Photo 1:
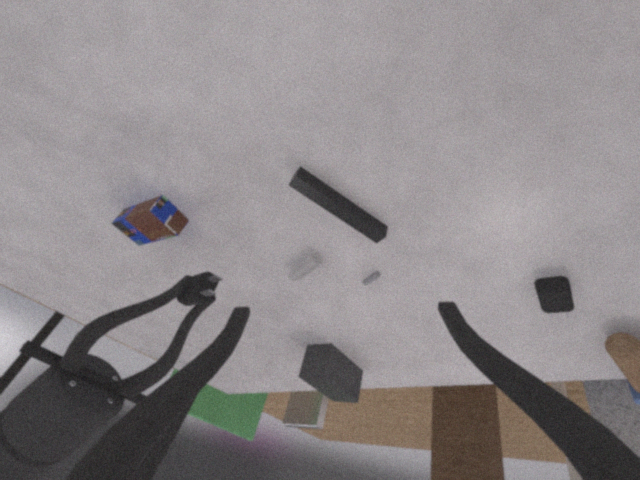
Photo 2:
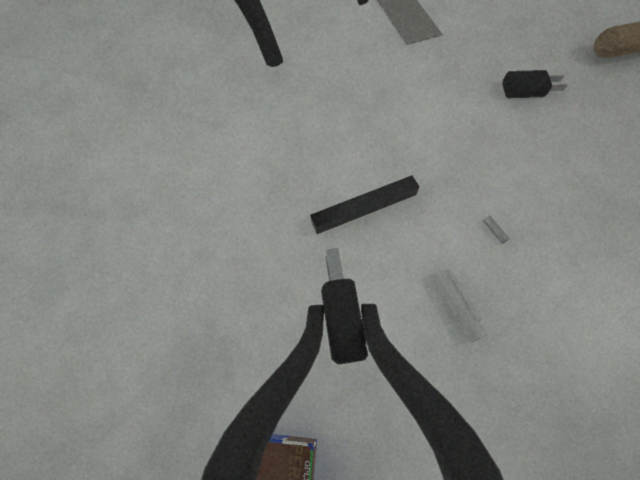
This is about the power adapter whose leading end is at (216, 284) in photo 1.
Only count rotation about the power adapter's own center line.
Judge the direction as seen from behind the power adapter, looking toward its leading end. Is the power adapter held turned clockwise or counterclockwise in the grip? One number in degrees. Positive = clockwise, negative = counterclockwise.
5

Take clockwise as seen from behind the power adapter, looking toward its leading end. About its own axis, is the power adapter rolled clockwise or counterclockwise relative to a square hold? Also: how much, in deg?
5° clockwise
